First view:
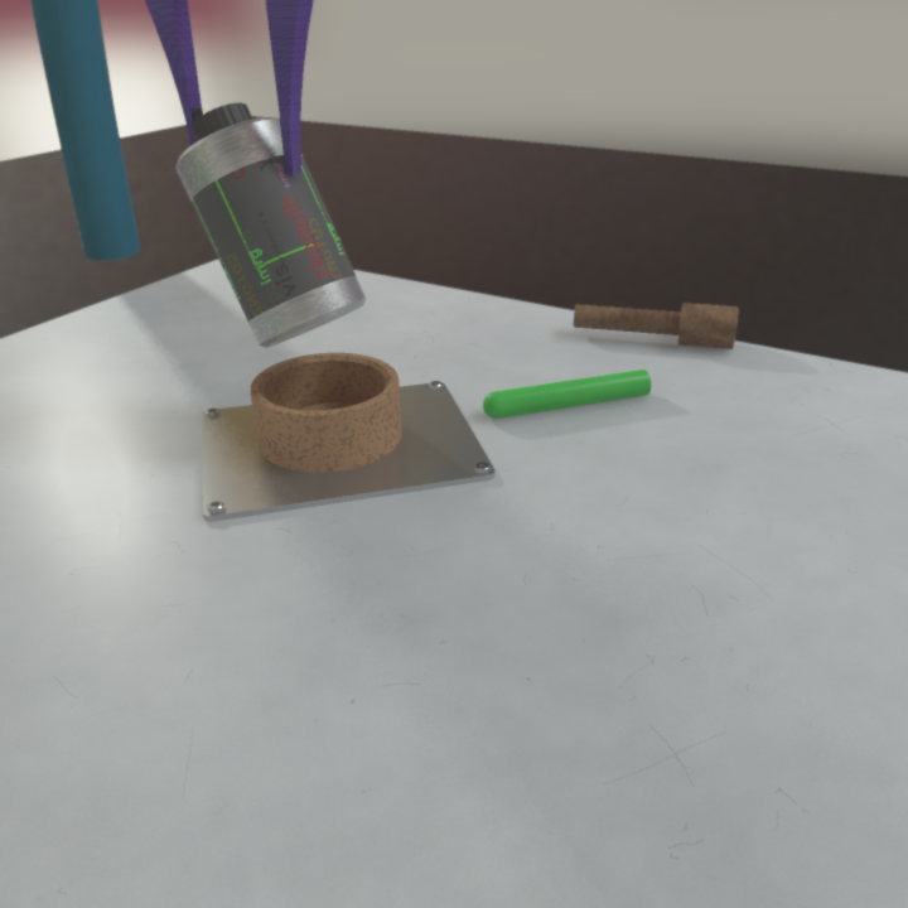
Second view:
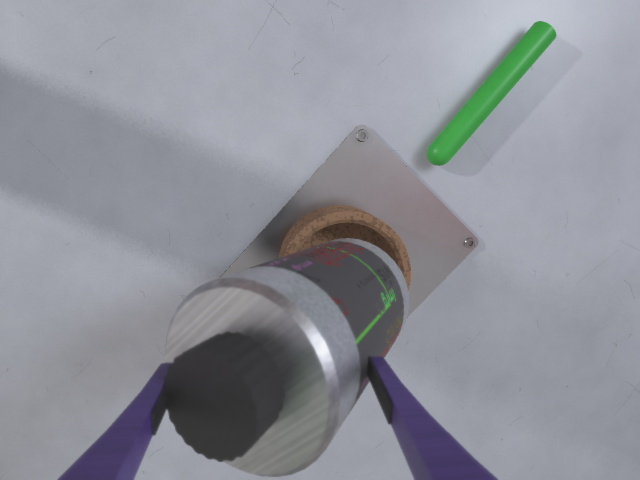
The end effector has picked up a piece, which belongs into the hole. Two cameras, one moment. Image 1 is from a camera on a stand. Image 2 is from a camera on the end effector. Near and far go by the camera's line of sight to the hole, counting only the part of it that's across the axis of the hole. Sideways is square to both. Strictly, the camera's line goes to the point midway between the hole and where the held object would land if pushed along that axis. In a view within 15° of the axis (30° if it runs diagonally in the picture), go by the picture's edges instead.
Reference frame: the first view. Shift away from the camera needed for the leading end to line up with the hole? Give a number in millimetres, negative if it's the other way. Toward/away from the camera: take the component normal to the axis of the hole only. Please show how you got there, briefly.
The first view: leading end at (314, 326), hole at (324, 381)
The second view: leading end at (350, 295), hole at (346, 278)
Let g be the gap along the axis, d the offset away from the first view's camera, and s the offset to the right in the first view
s ≈ -2.0 mm
In the first view it looks 25.3 mm out along the axis: 0.91 g + 0.41 d = 25.3
In the second view it looks 7.9 mm out along the axis: 0.34 g - 0.92 d - 0.19 s = 7.9
Solving: g = 27.0 mm, d = 1.8 mm
So: -1.8
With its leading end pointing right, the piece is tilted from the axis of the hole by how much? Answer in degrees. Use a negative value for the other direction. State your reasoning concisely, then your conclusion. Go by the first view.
Leading end at (314, 326)
50 mm back along its center line: (267, 222)
If it were straight, that would be at (303, 216)
The difference has a component of 37.7 px left
At about 2.32 px/mm, that's 37.7 / 2.32 = 16.3 mm
Its rear end leans asin(16.3 / 50) = 19° that way, so its leading end points right
So: 19
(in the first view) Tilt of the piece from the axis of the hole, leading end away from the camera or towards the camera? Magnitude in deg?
towards, 24 deg
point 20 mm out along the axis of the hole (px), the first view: (321, 341)
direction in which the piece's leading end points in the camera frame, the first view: [0.40, 0.90, 0.16]
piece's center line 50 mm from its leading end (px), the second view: (302, 332)
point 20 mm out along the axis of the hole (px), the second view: (353, 290)
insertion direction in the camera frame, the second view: [-0.09, -0.20, 0.98]
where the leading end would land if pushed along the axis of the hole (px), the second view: (341, 278)
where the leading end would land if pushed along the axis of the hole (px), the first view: (320, 380)
